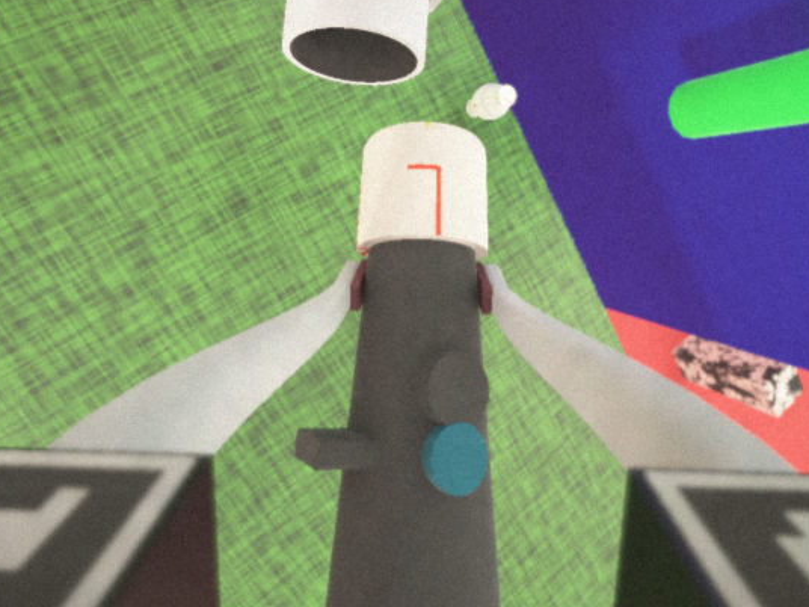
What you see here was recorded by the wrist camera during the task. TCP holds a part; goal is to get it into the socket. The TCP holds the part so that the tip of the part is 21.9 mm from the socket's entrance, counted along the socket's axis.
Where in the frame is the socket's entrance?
(354, 58)
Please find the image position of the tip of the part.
(424, 150)
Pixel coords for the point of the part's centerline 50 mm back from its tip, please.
(418, 379)
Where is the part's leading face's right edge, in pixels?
(480, 154)
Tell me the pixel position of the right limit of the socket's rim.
(417, 64)
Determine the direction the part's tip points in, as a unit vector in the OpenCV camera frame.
[0.03, -0.94, 0.34]
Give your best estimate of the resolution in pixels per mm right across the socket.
4.2
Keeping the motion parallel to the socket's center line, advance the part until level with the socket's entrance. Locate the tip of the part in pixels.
(430, 60)
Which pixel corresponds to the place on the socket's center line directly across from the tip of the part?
(346, 146)
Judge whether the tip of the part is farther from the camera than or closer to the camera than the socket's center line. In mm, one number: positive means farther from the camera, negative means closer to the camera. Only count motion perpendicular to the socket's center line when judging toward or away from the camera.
-3
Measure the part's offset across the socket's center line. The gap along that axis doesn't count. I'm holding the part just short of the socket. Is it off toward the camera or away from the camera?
It's off toward the camera.
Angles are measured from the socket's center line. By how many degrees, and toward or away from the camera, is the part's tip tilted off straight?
12.6 degrees, away from the camera.
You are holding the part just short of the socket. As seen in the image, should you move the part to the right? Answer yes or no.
No
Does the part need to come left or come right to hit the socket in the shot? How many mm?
Left, 18 mm
